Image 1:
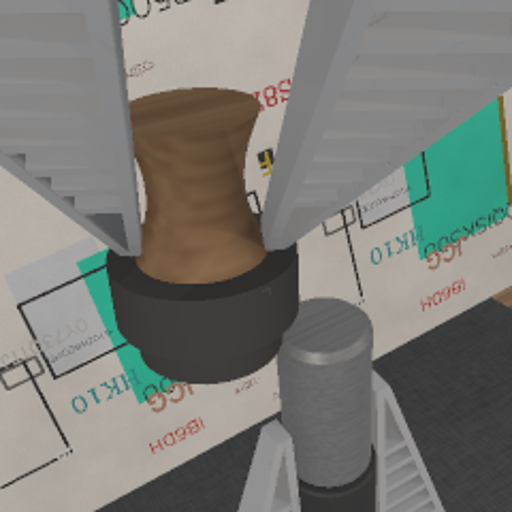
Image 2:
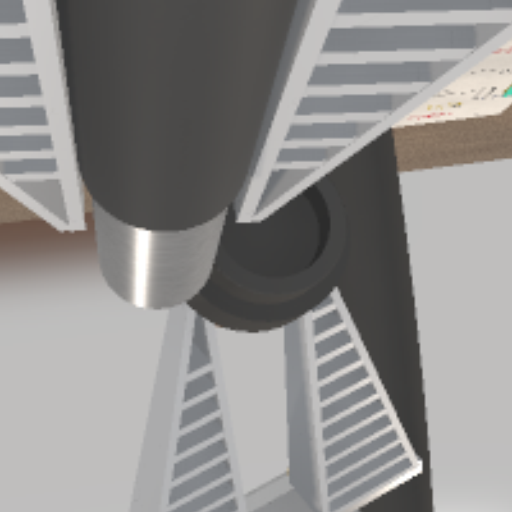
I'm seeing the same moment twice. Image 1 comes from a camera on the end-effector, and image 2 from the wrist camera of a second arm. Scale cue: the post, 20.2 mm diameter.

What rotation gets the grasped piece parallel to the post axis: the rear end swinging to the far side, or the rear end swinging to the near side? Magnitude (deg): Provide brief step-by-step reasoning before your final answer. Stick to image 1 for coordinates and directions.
If it were straight, the grasped piece would be seen about 48° from end-on
It's seen about 55° from end-on
Its rear end leans 55 - 48 = 7° to the far side, so its leading end points to the near side
Answer: 7 deg to the near side
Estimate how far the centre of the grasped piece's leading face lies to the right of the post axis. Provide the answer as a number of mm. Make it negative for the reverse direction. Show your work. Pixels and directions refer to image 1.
Leading end at [211, 340], post at [322, 324]
Gap along the axis ≈ 2.4 mm
Pushed straight on, it lands at [212, 349]
Its miss has a component of 112.3 px left
Scale that way ≈ 4.97 px/mm
Offset = 112.3 / 4.97 = 22.6 mm
Answer: -22.6
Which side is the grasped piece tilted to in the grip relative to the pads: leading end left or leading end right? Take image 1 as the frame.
Right
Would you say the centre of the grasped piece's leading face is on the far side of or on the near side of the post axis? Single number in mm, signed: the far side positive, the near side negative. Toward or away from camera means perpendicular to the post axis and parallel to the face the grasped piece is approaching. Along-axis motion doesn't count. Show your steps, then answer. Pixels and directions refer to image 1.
Image 1: leading end at [211, 340], post at [322, 324]
Image 2: leading end at [272, 219], post at [155, 256]
Let g be the gap along the axis, d the offset away from image 1's camera, and s the offset to the right in image 1
s ≈ -22.6 mm
In image 1 it looks -2.5 mm out along the axis: 0.75 g + 0.66 d + 0.07 s = -2.5
In image 2 it looks -8.3 mm out along the axis: 0.33 g - 0.77 d + 0.55 s = -8.3
Solving: g = 2.5 mm, d = -4.3 mm
Answer: -4.3
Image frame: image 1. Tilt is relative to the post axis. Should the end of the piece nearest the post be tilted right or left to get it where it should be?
right
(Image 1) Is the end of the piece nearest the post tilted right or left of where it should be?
left
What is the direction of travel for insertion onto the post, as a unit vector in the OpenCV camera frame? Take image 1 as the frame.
[0.09, 0.77, 0.63]
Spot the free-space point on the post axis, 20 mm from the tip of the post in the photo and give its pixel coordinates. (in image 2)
[153, 289]
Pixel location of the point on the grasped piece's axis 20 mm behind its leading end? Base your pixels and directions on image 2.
[248, 247]
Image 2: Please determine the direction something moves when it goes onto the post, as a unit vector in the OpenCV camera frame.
[0.06, -0.30, -0.95]
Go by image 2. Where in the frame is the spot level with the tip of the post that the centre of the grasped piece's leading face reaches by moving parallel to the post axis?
[274, 215]
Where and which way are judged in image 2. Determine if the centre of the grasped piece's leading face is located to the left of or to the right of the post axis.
Right
